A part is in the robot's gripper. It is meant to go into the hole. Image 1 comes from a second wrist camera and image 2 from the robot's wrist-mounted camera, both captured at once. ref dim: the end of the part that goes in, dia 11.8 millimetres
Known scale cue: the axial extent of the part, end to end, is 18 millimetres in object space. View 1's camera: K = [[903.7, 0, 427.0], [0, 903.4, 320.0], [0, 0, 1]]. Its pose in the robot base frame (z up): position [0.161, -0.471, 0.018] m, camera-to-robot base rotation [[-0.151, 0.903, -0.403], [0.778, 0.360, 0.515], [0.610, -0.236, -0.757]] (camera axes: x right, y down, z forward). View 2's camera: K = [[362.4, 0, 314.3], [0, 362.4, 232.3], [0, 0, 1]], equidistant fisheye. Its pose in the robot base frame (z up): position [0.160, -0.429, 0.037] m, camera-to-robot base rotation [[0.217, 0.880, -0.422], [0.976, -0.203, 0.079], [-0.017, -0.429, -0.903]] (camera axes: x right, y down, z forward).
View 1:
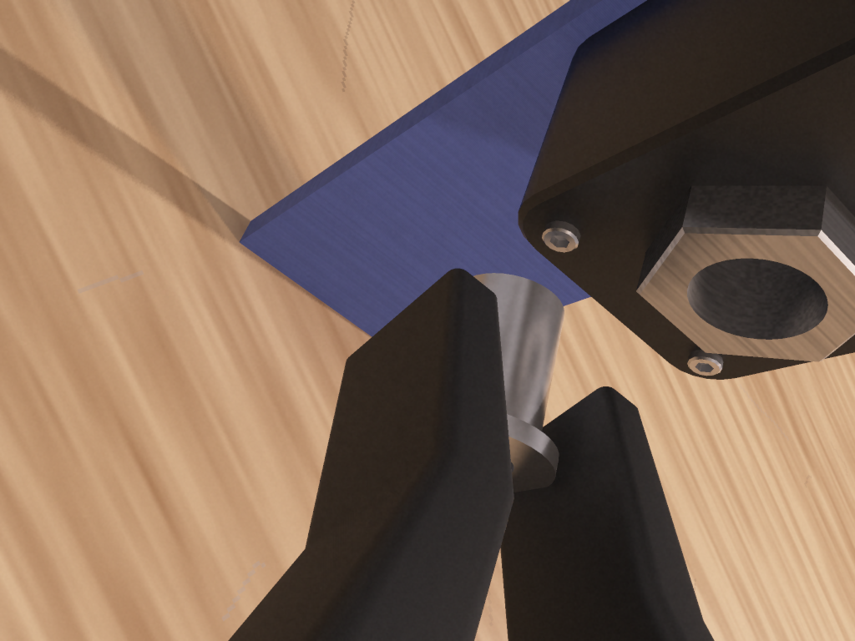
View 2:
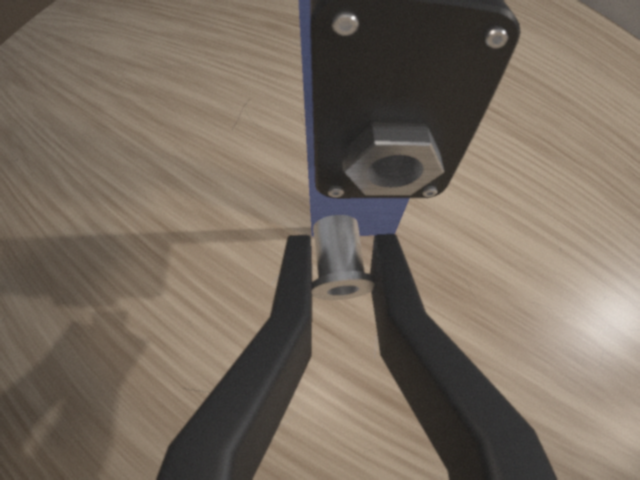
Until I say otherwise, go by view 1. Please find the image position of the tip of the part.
(509, 305)

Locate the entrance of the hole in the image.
(755, 301)

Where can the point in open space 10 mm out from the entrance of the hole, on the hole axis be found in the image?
(741, 388)

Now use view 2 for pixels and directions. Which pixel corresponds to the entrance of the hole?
(395, 172)

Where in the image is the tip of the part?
(335, 226)

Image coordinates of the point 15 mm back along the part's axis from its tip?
(342, 279)

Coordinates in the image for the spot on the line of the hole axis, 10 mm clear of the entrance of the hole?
(400, 211)

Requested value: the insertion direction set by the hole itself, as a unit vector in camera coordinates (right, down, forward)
[0.00, -0.90, 0.43]

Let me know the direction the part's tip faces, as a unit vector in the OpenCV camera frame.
[-0.08, -0.89, 0.46]

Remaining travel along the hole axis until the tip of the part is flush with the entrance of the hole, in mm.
2.8 mm

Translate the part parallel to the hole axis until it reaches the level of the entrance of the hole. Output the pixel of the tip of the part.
(335, 216)

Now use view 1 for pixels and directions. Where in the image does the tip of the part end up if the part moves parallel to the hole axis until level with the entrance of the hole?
(516, 284)

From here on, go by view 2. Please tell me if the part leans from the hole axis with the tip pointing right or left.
Left

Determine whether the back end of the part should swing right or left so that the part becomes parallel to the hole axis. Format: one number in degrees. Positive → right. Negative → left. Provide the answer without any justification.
-5

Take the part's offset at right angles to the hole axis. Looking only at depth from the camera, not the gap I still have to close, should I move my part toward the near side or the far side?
Toward the near side.

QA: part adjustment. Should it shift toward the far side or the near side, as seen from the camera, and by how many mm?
Near side, 18.9 mm
